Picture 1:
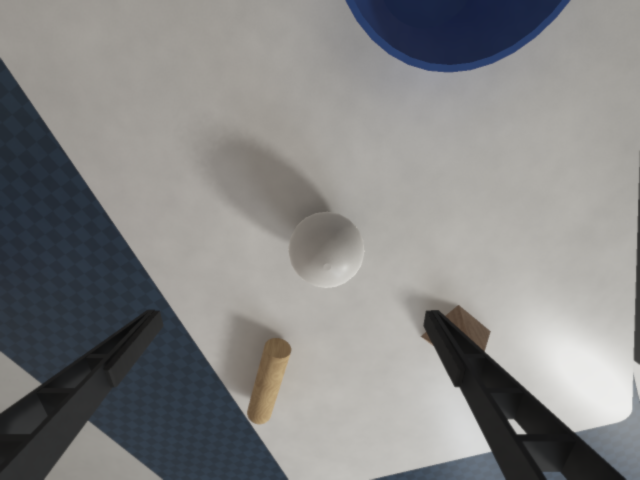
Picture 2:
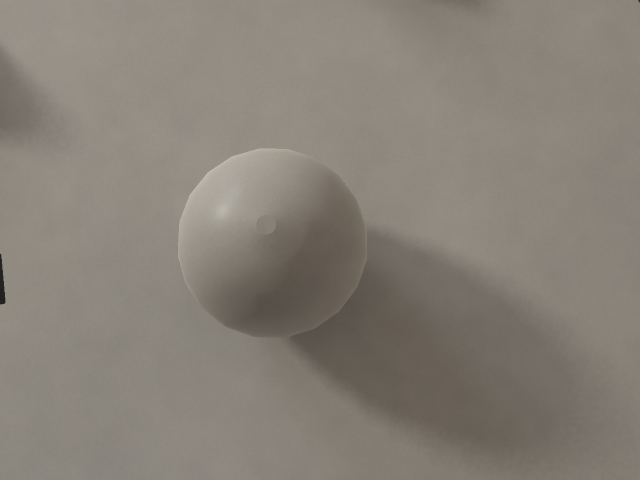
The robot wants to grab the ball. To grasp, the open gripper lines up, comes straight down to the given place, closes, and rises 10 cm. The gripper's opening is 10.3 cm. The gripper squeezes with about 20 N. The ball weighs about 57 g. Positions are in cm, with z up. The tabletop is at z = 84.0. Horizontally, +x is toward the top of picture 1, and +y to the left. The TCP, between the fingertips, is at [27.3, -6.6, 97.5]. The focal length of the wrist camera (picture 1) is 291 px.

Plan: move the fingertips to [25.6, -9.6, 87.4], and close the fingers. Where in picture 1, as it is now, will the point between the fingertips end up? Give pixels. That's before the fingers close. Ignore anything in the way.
[346, 250]

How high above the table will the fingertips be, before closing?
3.4 cm

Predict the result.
It's held firmly, and lifts cleanly.

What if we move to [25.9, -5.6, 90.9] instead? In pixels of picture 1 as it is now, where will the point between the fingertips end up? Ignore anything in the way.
[287, 269]

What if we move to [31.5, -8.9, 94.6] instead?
[348, 196]

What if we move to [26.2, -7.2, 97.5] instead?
[310, 339]

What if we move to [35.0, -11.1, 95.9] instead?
[420, 103]
